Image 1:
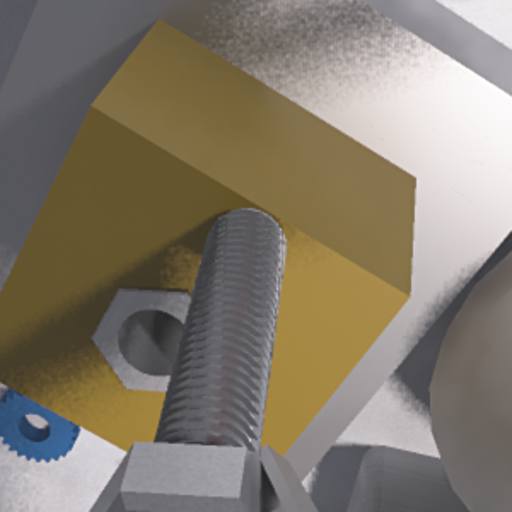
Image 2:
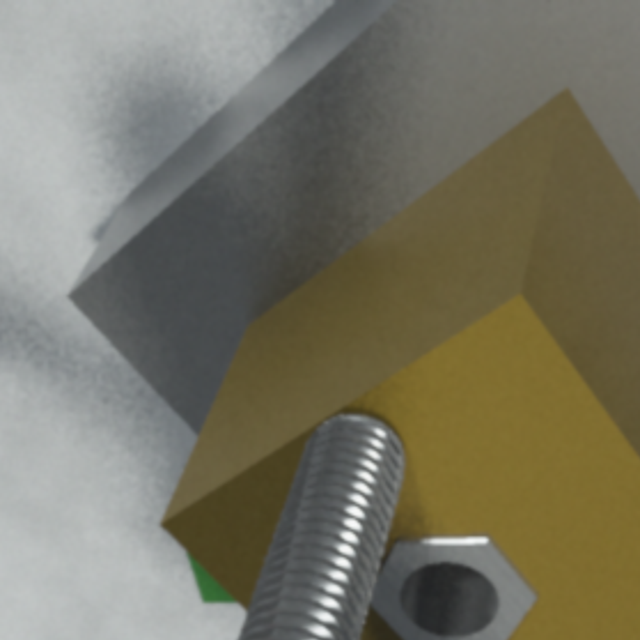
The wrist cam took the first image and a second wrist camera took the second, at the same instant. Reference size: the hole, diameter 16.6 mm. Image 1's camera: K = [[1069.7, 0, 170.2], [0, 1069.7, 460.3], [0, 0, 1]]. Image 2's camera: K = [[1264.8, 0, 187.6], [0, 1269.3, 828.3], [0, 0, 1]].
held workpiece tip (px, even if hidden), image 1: (246, 243)
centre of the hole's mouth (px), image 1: (155, 343)
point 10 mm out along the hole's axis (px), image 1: (144, 367)
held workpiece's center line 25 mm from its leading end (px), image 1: (234, 303)
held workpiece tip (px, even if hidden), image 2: (355, 457)
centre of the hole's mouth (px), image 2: (448, 600)
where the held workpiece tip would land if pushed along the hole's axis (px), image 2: (356, 455)
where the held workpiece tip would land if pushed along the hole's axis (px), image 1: (247, 242)

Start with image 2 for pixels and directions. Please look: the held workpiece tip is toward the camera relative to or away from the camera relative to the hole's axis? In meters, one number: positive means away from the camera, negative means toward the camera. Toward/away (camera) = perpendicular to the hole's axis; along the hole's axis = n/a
-0.0243

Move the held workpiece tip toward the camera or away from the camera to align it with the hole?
away

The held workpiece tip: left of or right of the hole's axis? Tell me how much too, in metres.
0.0204 m left

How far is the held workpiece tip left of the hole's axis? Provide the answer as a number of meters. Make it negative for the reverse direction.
0.0204

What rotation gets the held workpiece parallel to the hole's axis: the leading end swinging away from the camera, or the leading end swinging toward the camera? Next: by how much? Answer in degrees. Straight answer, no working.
3° toward

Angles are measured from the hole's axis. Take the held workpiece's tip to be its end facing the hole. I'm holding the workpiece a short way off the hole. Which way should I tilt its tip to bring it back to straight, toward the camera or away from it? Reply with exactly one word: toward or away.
toward

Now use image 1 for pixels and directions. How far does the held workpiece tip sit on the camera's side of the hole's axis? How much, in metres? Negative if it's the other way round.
0.0300

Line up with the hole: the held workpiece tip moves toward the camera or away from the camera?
away

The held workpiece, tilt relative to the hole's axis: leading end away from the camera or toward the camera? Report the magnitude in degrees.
1° away
